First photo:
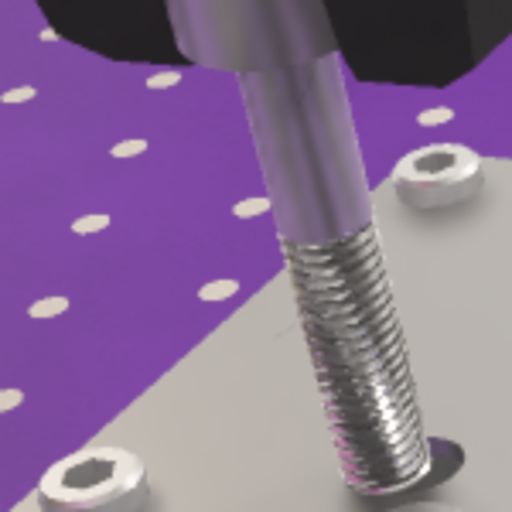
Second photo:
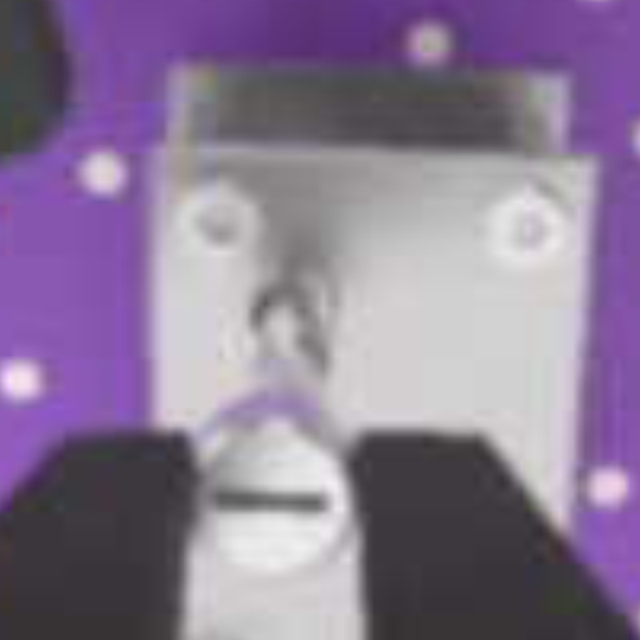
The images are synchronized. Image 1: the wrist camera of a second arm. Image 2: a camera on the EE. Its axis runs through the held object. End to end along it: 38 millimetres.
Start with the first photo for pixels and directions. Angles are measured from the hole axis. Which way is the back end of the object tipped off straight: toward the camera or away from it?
The back end is tipped toward the camera.
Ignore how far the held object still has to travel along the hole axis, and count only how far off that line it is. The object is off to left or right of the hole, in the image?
Left
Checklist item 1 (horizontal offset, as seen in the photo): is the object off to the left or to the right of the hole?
Left
